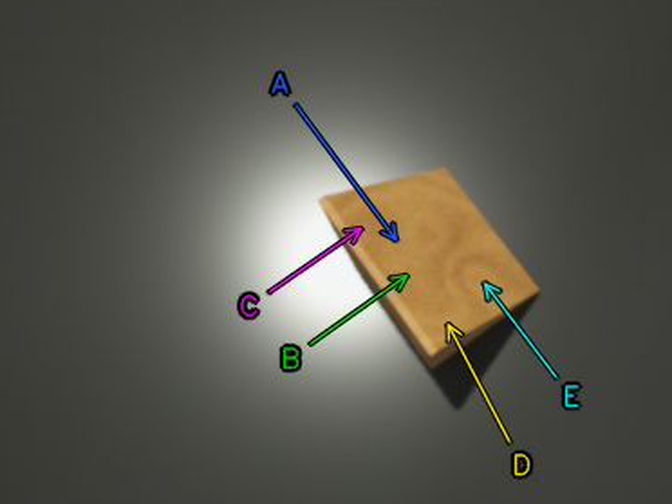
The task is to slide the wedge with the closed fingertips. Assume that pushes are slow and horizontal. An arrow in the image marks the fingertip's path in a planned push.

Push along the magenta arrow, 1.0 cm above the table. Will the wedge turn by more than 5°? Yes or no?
Yes
